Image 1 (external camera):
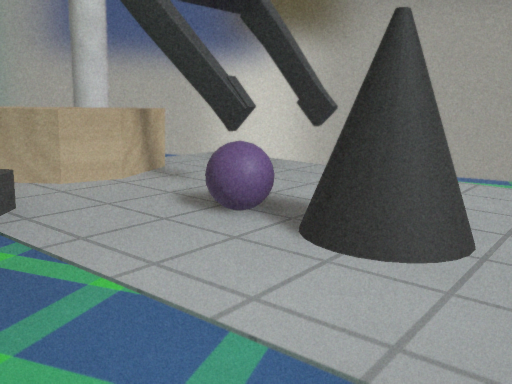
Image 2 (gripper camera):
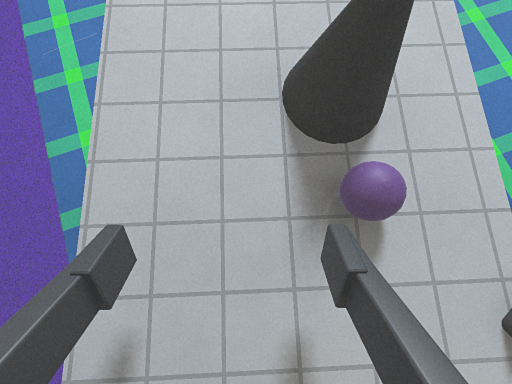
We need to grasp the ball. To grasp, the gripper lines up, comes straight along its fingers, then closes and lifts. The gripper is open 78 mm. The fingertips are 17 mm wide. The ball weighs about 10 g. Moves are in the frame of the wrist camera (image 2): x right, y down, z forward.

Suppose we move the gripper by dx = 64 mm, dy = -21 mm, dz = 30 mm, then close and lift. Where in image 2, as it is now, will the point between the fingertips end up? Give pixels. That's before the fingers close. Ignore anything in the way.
[354, 190]

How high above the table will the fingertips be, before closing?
16 mm

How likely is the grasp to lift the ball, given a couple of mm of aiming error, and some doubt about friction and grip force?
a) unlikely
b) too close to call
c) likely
c

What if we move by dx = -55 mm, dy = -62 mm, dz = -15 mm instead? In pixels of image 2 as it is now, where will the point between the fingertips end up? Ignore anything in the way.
[63, 72]

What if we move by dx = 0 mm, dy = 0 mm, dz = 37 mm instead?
[235, 228]

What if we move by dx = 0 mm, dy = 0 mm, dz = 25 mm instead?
[233, 232]

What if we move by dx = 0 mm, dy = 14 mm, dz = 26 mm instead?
[234, 259]

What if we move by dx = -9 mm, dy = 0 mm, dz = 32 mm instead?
[217, 230]
